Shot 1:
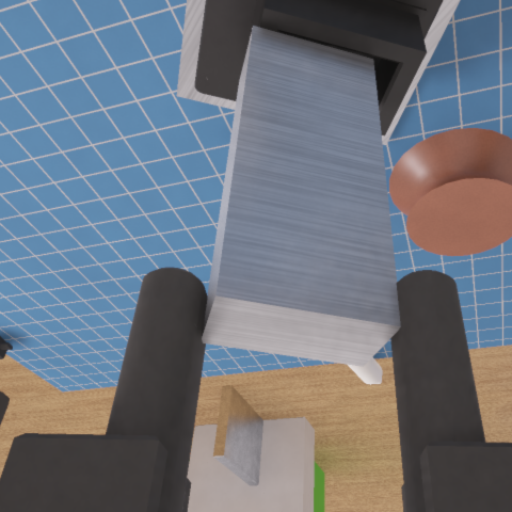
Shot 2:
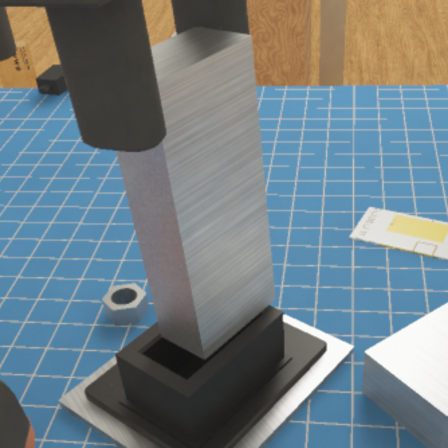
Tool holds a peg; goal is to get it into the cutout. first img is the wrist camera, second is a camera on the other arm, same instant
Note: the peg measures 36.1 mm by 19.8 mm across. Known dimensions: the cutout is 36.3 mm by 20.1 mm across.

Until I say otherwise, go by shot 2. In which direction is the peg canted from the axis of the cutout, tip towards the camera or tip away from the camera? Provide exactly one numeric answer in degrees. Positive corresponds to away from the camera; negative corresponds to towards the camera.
-1
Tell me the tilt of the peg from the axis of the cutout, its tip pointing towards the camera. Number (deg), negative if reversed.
1
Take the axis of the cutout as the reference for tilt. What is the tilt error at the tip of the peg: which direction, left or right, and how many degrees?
Right, 3°
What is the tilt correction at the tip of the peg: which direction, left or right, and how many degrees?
Left, 3°
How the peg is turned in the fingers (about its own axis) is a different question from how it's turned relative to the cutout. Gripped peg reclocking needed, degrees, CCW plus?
+17°
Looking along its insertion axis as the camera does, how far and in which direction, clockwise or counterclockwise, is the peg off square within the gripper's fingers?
It's 17° clockwise off square in the fingers.
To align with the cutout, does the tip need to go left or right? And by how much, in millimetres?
Left, 6.6 mm
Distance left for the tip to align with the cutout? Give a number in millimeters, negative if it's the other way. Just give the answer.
6.6
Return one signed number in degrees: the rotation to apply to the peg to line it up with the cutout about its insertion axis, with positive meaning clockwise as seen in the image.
-2
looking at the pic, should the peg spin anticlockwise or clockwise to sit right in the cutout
anticlockwise
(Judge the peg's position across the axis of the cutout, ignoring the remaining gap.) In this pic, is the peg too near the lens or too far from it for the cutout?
Too far
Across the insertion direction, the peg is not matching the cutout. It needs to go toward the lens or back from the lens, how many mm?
Toward the lens, 5.3 mm.
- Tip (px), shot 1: (304,71)
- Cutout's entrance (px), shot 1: (330,78)
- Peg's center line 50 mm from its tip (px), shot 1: (301,195)
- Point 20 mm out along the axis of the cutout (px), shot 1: (331,119)
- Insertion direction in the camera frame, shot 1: [0.03, -0.76, 0.64]
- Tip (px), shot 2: (219,317)
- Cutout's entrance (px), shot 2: (201,332)
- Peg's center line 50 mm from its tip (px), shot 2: (197,185)
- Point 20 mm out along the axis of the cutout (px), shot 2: (195,284)
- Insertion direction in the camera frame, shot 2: [0.06, 0.74, 0.67]
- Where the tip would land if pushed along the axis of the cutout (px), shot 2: (219,319)
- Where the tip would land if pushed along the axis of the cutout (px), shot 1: (304,69)
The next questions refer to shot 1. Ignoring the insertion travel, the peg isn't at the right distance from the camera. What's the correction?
Move it farther from the camera.
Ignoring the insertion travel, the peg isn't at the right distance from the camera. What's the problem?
It's too close to the camera.
